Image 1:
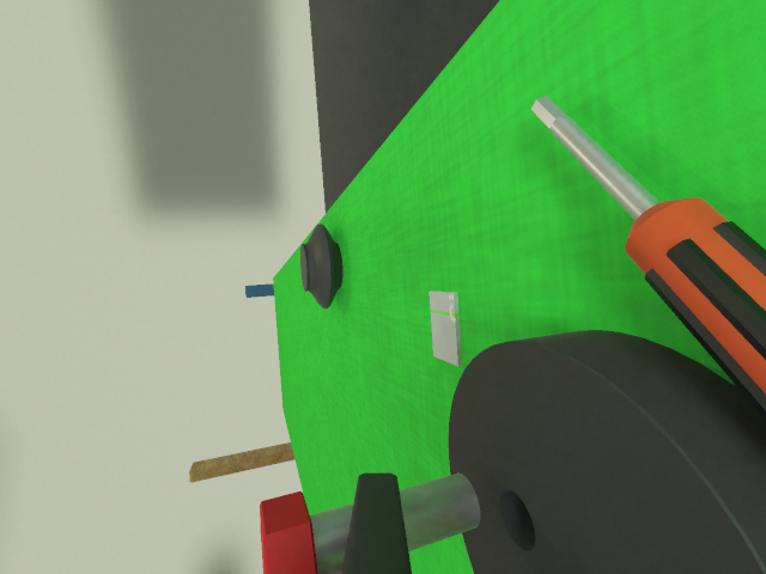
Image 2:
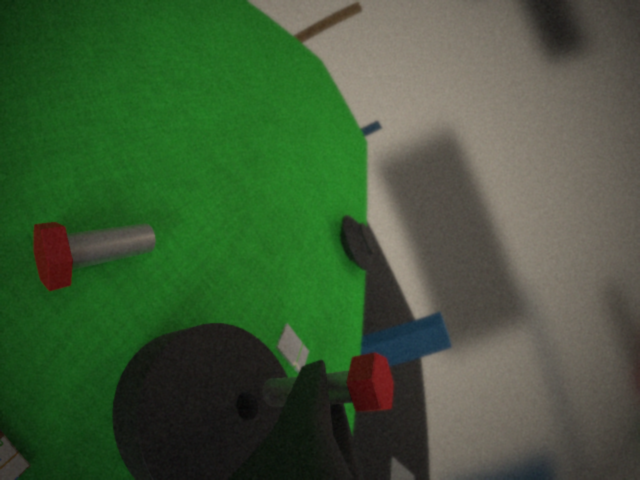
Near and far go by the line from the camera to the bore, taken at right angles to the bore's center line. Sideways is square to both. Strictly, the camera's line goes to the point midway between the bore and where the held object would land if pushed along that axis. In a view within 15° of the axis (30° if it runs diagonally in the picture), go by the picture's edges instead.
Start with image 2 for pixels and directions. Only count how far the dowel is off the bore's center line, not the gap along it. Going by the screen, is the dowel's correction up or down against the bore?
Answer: The correction is down on the screen.
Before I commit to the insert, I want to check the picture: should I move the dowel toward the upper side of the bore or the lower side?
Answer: Move it toward the lower side in the picture.
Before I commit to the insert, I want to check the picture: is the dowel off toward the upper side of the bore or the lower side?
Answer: It's off toward the upper side in the picture.
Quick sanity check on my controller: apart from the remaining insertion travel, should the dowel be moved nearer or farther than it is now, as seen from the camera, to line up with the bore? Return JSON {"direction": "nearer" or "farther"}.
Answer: {"direction": "nearer"}
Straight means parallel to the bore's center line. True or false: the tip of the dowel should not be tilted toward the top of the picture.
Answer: True
